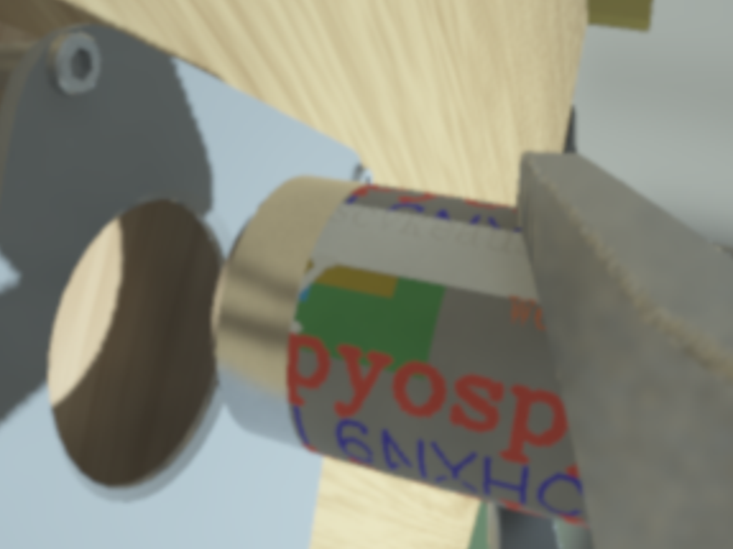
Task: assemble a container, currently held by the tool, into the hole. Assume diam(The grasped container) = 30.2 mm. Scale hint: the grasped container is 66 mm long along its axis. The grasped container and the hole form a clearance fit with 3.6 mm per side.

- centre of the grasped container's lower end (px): [276, 303]
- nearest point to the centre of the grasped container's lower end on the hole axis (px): [265, 375]
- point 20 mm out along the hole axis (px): [301, 384]
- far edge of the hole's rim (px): [232, 360]

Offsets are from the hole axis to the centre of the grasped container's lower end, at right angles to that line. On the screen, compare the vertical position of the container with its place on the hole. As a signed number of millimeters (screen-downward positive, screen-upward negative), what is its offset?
-8.4 mm

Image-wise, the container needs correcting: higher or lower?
Lower
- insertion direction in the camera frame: [-0.94, -0.18, 0.31]
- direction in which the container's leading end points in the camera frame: [-0.93, -0.20, 0.32]
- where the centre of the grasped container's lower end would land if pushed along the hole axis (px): [169, 282]
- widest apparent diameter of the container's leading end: 227 px
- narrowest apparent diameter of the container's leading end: 107 px
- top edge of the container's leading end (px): [303, 195]
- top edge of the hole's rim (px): [194, 205]
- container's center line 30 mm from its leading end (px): [533, 360]

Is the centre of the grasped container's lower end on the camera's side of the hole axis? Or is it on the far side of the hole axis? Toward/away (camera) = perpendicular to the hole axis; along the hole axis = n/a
camera's side
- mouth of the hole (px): [160, 349]
